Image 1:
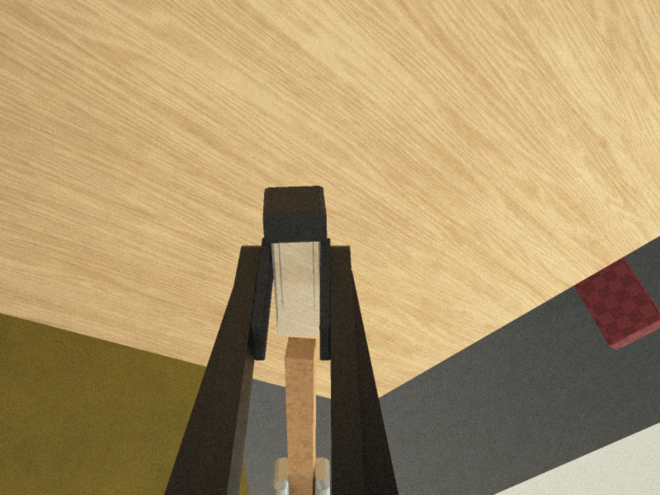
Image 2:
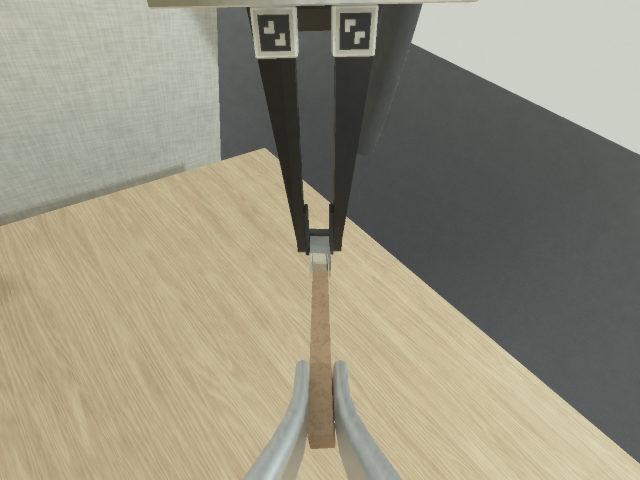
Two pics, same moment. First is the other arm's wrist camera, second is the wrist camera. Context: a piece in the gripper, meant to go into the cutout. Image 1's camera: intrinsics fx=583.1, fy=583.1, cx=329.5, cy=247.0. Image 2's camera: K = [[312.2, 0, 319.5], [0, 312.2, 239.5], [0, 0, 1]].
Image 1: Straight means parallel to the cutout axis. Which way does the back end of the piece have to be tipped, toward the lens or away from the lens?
Toward the lens
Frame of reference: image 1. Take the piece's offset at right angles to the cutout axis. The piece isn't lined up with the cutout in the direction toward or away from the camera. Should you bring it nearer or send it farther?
Farther
